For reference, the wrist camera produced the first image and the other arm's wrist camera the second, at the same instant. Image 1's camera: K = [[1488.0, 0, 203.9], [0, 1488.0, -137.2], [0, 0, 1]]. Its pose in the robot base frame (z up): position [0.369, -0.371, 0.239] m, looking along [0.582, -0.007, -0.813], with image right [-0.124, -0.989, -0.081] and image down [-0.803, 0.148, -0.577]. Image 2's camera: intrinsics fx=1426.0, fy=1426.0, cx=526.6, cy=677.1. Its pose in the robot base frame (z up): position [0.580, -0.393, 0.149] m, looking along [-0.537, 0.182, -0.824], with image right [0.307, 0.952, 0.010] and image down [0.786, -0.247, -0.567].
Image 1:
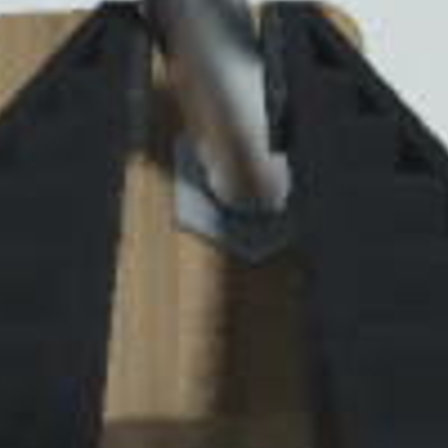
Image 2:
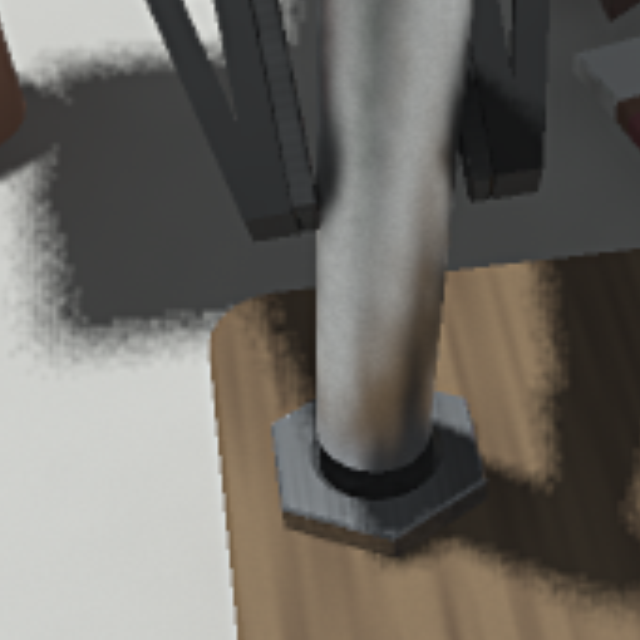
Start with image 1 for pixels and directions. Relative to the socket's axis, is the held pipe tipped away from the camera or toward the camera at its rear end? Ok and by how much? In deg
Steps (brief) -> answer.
If it were straight, the held pipe would be seen about 24° from end-on
It's seen about 29° from end-on
Its rear end leans 29 - 24 = 5° away from the camera, so its lower end points toward the camera
=> Away, 5°
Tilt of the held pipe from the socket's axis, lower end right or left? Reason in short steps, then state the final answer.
Lower end at [252, 172]
30 mm back along its center line: [217, 69]
If it were straight, that would be at [240, 81]
The difference has a component of 20.9 px left
At about 7.38 px/mm, that's 20.9 / 7.38 = 2.8 mm
Its rear end leans asin(2.8 / 30) = 5° that way, so its lower end points right
=> Right
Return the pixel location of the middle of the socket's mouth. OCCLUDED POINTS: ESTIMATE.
[253, 173]
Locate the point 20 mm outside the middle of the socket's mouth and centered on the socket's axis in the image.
[245, 116]
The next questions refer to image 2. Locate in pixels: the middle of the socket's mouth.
[376, 450]
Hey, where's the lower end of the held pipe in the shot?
[373, 427]
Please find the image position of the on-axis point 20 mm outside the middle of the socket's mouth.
[362, 319]
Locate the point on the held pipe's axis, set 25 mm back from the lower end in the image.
[381, 263]
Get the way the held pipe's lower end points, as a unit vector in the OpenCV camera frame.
[-0.12, 0.52, 0.84]
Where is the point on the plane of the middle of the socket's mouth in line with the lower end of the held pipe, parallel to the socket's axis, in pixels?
[375, 444]
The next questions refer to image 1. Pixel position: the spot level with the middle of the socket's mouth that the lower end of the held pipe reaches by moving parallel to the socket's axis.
[253, 179]
